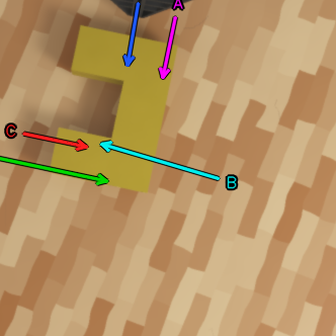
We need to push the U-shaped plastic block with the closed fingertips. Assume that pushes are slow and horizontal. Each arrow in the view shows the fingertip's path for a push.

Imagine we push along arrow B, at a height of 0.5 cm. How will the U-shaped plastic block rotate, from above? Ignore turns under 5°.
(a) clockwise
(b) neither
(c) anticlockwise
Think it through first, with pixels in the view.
The push goes from [218, 178] to [101, 144].
In the view, it goes mostly left.
The center of mass is at [119, 111].
The push's line passes below the center of mass.
Pushing left, below the center of mass, turns it clockwise.
Answer: a
